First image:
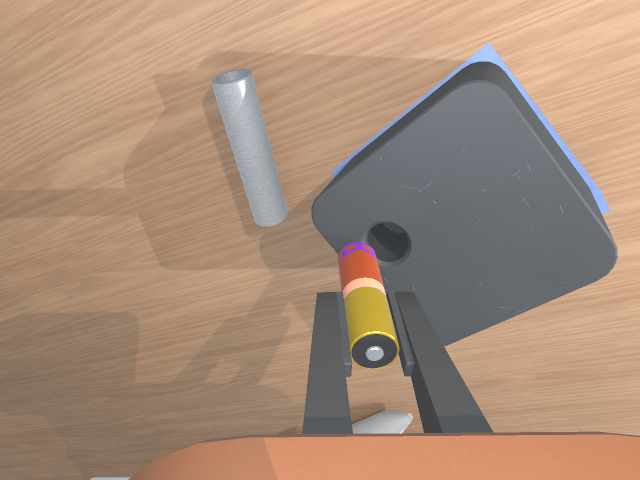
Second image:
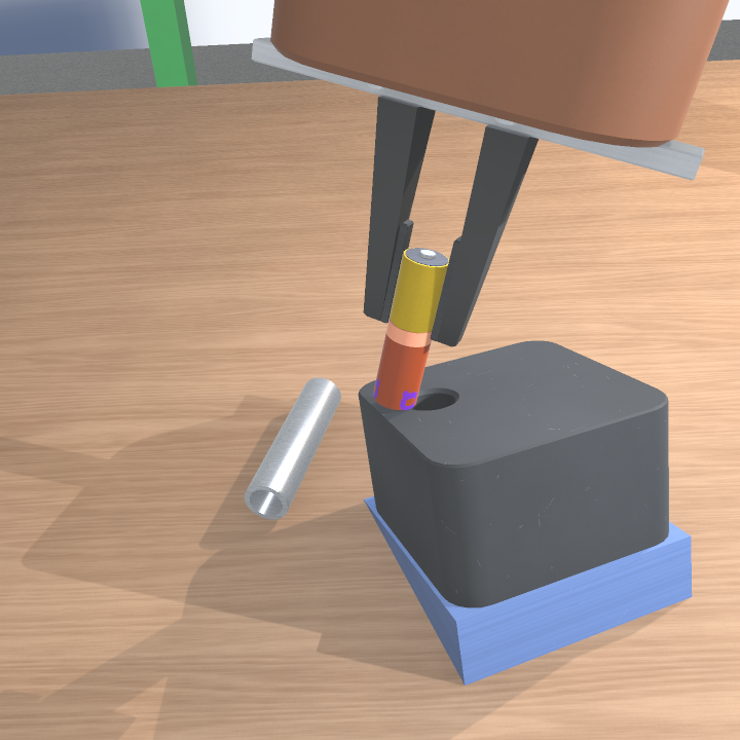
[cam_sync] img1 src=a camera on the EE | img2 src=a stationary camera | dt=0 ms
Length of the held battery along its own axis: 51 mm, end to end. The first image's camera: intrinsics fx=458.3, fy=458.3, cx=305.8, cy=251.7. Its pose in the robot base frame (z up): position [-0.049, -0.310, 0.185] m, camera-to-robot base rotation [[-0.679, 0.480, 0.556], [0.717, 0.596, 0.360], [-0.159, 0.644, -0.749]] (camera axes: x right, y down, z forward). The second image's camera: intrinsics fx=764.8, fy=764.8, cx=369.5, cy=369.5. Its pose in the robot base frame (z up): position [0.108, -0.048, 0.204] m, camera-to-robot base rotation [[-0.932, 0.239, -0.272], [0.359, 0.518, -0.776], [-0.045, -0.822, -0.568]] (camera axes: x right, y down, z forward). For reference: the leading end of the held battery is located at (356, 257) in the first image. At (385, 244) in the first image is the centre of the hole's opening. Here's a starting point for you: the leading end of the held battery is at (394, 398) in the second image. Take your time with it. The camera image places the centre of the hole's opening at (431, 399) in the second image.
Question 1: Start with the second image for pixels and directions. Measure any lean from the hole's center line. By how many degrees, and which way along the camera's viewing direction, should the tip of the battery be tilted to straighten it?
10° toward the camera

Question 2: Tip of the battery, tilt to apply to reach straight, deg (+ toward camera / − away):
10°

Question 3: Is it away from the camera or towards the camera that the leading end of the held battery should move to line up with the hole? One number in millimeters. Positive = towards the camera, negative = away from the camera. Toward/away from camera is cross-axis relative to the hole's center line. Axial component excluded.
-2

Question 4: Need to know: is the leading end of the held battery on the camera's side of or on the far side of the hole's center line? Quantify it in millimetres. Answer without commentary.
2 mm to the camera's side

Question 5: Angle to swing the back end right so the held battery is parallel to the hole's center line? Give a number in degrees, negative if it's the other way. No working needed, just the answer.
-18

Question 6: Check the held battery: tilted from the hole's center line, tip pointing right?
no

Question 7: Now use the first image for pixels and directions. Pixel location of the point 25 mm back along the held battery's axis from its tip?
(364, 298)

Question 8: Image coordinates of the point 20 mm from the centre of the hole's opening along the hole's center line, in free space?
(373, 271)

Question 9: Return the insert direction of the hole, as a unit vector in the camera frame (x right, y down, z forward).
[0.35, -0.46, 0.82]

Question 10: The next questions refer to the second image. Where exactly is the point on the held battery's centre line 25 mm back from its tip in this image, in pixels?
(409, 331)

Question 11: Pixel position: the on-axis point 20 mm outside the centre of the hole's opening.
(424, 341)

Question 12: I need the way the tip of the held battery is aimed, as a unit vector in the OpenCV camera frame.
[-0.17, 0.85, 0.50]

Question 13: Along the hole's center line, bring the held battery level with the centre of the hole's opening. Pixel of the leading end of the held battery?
(395, 405)

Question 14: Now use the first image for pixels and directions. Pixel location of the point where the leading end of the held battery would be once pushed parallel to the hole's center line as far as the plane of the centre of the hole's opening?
(358, 254)

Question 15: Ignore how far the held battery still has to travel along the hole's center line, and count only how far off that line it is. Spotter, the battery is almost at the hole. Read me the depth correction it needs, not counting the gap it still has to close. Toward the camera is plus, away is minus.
+9 mm
